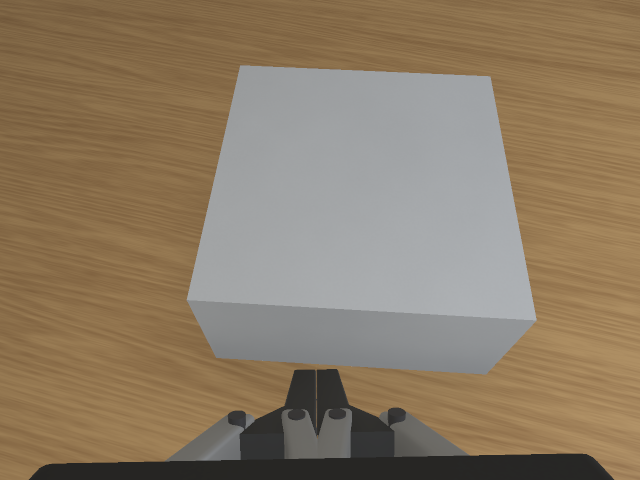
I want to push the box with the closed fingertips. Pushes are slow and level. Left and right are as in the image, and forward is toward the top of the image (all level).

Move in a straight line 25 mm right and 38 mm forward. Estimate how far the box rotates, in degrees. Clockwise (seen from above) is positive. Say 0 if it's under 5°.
-10
